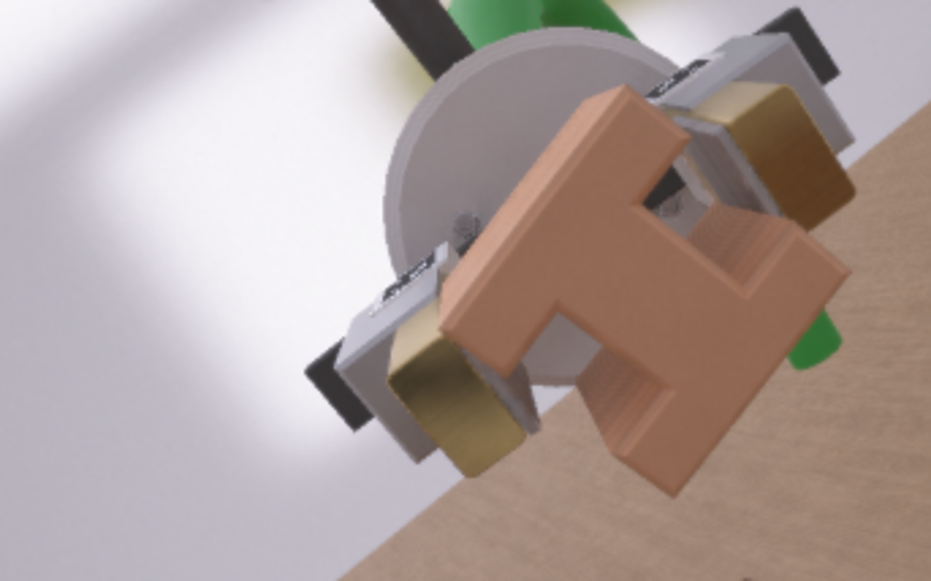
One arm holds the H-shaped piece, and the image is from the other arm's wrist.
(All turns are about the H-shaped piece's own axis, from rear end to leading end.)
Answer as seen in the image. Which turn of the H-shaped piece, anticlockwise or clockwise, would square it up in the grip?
clockwise
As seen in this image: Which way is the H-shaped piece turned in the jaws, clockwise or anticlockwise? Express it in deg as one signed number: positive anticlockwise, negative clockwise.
15.8
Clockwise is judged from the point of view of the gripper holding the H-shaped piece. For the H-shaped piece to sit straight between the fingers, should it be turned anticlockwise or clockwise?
anticlockwise
